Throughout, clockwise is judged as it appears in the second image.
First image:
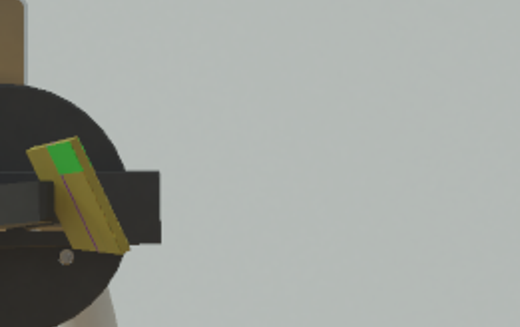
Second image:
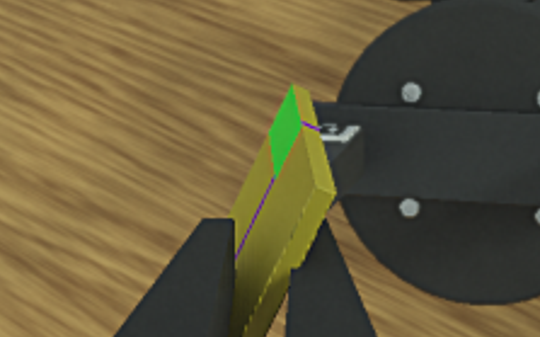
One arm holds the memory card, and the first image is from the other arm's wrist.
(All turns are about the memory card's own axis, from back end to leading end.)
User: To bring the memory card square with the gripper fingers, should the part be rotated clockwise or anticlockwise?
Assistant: anticlockwise
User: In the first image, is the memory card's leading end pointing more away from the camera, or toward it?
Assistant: toward
